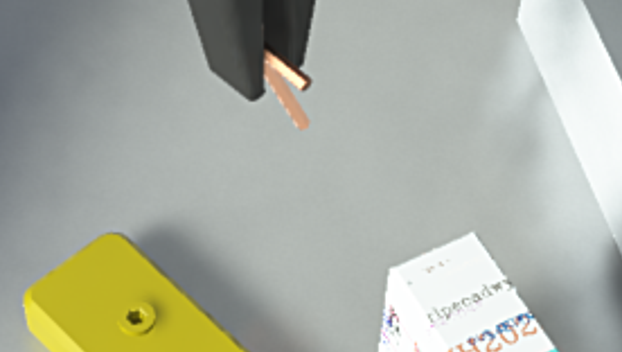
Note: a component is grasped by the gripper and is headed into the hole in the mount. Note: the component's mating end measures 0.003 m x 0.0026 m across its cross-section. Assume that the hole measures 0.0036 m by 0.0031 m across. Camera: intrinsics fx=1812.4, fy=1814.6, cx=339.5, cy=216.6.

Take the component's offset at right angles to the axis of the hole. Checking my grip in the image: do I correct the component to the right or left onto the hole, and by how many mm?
Left, 34 mm
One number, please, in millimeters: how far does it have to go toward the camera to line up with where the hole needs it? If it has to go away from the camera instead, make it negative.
+28 mm
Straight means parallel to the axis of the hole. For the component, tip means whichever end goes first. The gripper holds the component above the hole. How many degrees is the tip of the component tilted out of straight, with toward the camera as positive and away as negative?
-15°
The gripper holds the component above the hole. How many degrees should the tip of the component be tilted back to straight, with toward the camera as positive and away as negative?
+15°
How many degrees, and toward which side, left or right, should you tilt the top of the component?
16 degrees, right
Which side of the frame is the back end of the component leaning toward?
Left
